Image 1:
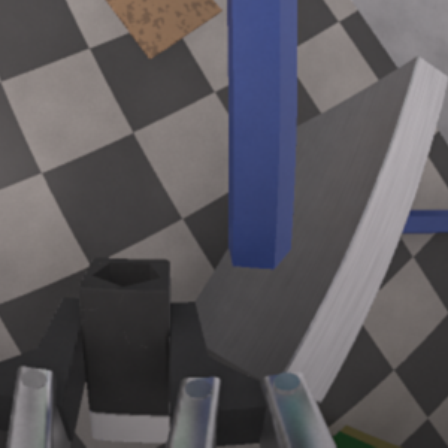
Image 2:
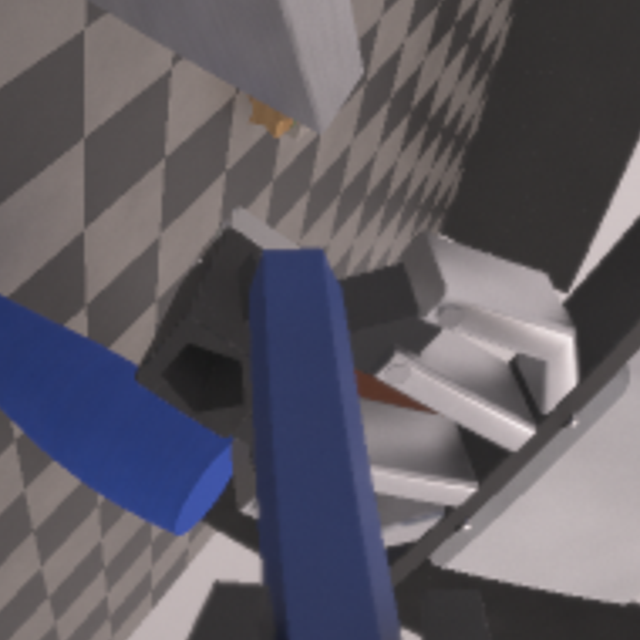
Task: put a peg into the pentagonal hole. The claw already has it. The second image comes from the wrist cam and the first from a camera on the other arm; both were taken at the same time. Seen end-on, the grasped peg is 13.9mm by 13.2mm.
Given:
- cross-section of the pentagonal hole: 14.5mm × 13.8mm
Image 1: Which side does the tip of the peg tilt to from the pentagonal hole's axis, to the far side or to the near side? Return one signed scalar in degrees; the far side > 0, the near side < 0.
+13
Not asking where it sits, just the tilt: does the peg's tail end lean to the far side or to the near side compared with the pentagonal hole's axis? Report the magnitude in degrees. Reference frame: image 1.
near side, 13 degrees
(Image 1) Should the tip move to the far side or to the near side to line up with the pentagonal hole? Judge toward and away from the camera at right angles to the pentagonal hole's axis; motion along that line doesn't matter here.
near side
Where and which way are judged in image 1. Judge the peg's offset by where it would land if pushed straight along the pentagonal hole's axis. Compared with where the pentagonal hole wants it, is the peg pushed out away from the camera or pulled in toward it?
Pushed out
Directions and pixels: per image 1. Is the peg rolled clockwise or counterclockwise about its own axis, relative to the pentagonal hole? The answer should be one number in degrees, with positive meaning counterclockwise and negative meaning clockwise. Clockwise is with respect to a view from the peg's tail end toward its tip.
+19
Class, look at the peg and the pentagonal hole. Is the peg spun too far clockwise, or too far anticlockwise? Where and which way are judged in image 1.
anticlockwise
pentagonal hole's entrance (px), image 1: (127, 273)
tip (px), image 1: (257, 253)
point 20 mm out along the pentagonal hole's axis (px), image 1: (124, 189)
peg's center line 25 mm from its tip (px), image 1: (260, 152)
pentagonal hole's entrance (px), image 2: (205, 379)
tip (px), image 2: (294, 279)
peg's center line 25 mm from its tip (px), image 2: (304, 387)
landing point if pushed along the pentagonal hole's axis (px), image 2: (298, 268)
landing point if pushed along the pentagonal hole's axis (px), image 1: (257, 268)
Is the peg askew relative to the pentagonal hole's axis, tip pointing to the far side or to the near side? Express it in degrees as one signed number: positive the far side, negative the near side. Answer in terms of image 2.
-4
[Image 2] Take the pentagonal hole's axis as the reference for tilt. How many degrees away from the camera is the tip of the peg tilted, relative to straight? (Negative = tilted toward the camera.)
-4°
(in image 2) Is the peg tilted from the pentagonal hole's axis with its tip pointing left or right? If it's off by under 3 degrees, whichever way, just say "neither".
left
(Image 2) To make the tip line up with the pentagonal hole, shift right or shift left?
left
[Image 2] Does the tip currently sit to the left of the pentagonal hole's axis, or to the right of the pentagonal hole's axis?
right
